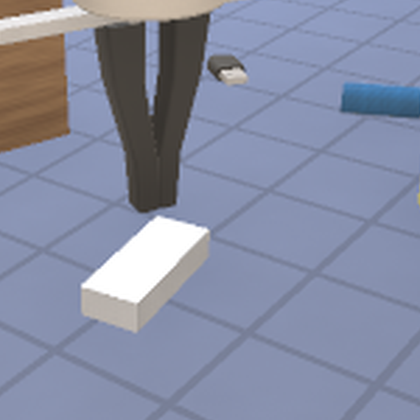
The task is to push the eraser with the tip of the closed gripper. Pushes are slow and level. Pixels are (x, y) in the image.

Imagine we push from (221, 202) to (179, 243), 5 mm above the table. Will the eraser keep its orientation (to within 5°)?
Yes.
